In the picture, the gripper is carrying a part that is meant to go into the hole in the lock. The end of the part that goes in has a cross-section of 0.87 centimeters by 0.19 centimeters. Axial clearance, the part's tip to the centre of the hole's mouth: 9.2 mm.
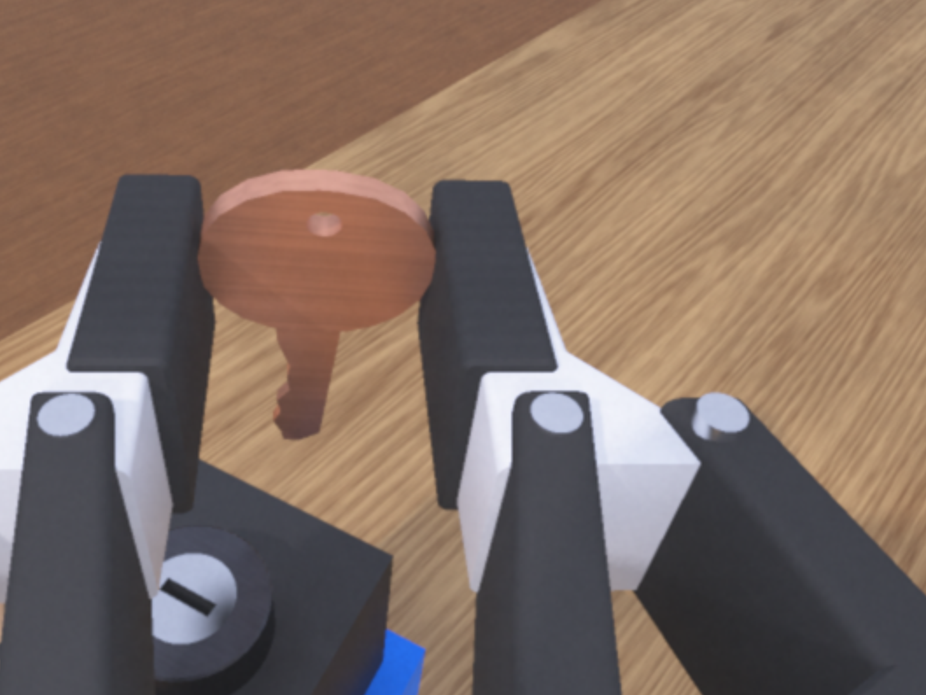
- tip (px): [291, 434]
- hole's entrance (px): [187, 597]
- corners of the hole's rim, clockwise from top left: [168, 577], [216, 604], [207, 617], [158, 589]
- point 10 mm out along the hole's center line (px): [179, 564]
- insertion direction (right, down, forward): [-0.04, 0.69, 0.72]
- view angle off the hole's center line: 29 deg
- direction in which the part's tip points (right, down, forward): [-0.16, 0.53, 0.83]
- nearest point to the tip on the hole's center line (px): [179, 566]
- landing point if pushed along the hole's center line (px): [293, 467]
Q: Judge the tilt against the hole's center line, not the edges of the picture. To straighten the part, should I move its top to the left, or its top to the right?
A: Top to the left
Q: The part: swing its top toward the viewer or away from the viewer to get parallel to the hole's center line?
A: away
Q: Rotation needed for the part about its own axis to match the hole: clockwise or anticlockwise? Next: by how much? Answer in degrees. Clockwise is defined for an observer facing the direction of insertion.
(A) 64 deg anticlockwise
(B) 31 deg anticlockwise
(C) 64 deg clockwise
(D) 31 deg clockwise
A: D
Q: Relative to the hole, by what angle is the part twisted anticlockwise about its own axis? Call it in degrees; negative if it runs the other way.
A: 31
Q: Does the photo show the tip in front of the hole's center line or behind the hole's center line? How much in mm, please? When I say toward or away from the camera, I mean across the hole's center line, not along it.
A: behind, 20.4 mm
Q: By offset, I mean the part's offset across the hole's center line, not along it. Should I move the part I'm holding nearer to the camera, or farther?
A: I should move it nearer.
